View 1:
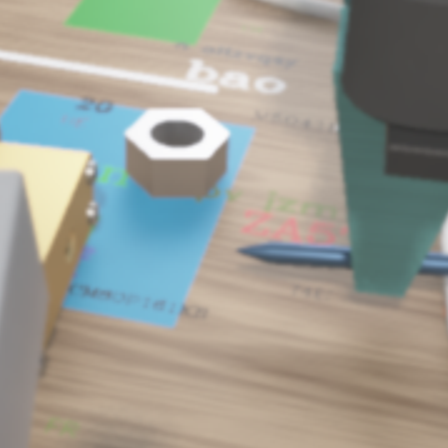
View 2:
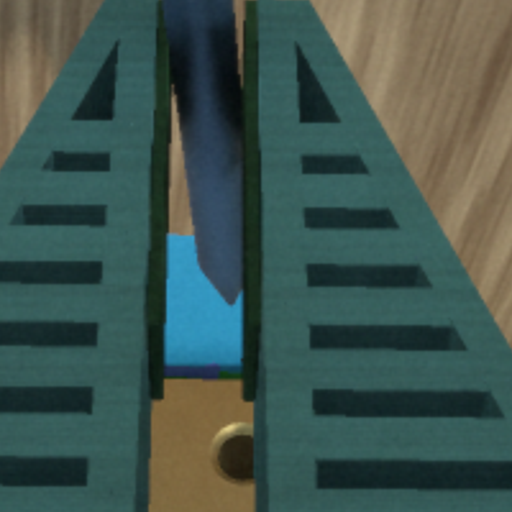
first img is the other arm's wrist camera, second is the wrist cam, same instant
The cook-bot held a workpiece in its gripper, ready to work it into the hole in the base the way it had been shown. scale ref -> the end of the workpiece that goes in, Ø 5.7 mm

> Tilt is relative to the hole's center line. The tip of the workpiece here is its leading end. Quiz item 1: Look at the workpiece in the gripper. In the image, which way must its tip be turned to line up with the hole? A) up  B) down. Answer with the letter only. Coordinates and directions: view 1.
A
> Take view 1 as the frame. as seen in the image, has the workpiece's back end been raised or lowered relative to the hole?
it's been raised.
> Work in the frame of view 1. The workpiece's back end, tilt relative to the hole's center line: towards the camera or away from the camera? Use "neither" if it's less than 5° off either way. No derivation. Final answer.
neither
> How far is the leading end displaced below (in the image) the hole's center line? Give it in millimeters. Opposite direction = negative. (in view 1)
-4
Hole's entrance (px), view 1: [70, 246]
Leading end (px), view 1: [236, 250]
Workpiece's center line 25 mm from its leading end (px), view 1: [337, 257]
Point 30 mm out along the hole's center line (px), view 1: [189, 260]
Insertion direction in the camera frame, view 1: [-0.99, -0.12, 0.06]
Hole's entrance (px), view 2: [243, 453]
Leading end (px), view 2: [231, 302]
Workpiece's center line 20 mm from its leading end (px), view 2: [218, 190]
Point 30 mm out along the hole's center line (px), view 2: [250, 331]
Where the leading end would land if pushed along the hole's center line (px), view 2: [224, 475]
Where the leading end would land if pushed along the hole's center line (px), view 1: [72, 230]
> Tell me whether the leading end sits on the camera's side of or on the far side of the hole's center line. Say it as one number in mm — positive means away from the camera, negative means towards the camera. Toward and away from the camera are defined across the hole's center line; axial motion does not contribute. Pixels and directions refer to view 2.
-3
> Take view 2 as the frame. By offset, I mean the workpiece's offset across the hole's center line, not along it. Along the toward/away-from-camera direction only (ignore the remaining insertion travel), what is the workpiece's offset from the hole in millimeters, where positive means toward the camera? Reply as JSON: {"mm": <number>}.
{"mm": 3}
